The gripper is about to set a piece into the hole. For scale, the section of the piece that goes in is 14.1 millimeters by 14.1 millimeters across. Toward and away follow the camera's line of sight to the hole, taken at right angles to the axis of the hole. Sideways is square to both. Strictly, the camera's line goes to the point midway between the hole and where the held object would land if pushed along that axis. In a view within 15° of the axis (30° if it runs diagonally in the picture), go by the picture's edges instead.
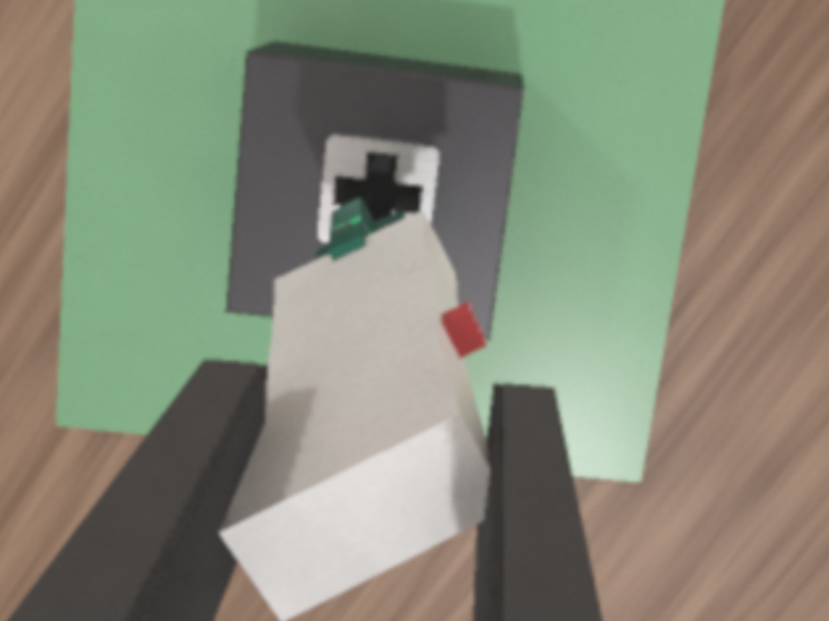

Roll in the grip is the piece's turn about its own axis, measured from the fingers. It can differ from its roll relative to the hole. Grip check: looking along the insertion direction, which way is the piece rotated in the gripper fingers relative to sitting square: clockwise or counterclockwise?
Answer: Counterclockwise

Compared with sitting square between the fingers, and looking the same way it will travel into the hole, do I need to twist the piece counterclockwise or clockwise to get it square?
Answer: clockwise

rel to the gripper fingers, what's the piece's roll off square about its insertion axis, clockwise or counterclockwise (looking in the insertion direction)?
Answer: counterclockwise

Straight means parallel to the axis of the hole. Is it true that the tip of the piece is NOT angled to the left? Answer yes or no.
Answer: no

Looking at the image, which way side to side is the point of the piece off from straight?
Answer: Left

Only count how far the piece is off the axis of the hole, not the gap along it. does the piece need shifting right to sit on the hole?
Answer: no

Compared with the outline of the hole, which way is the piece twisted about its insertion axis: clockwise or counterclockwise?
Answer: It's twisted counterclockwise.

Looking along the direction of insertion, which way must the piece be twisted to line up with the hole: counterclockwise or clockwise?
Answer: clockwise

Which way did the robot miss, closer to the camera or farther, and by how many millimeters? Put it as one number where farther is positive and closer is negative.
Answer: +4 mm

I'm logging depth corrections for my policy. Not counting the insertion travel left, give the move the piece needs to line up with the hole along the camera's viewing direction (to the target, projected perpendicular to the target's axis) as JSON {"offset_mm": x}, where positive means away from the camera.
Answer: {"offset_mm": -4}
